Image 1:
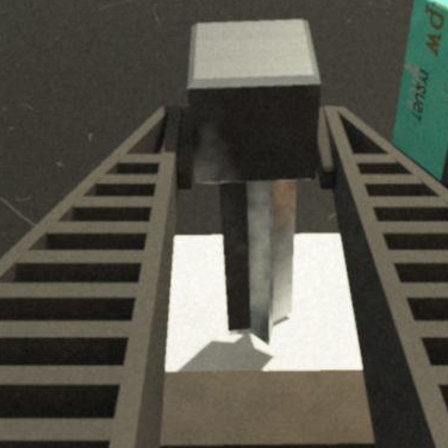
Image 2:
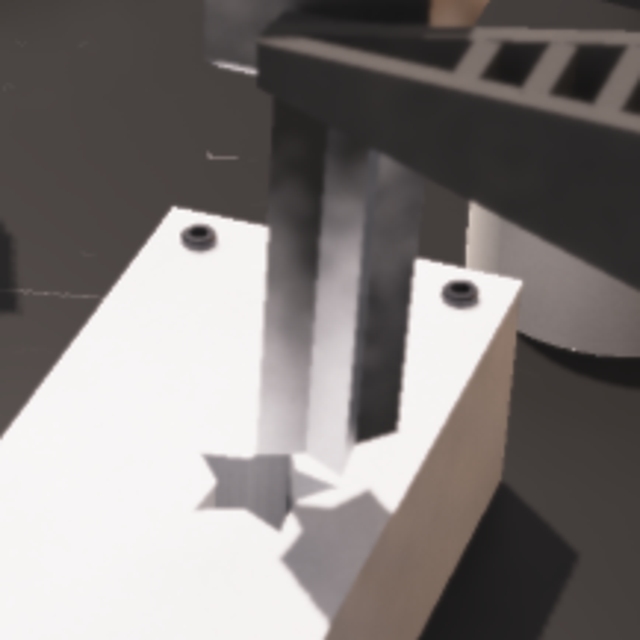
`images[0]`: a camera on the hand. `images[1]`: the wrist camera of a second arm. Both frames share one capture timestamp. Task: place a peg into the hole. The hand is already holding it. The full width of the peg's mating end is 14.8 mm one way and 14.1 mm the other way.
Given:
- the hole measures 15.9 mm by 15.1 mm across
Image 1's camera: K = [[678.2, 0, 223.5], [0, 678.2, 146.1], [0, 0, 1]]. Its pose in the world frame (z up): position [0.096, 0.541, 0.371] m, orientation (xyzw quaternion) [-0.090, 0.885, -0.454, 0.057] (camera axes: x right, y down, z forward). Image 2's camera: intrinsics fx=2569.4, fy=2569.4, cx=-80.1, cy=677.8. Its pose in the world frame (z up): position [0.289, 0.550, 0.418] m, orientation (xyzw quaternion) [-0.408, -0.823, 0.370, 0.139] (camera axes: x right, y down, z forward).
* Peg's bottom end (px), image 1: (256, 313)
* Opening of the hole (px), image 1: (256, 318)
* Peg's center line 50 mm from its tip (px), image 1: (253, 127)
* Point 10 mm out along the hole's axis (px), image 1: (256, 289)
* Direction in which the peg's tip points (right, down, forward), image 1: [0.04, 0.79, 0.61]
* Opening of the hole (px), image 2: (259, 483)
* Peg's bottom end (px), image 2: (320, 428)
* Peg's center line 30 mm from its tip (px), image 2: (339, 179)
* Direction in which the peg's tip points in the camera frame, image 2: [0.05, 0.70, 0.71]
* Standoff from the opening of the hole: 9 mm
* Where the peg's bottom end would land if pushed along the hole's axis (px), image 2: (317, 500)
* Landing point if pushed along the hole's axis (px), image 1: (256, 341)
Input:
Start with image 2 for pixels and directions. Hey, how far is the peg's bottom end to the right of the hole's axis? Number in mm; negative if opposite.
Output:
6
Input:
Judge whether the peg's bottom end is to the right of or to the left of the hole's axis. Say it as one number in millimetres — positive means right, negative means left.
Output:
6
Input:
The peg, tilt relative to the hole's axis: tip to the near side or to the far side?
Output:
Far side
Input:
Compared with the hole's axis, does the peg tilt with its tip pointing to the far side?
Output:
Yes
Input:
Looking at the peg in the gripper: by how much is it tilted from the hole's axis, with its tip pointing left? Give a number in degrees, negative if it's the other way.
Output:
1
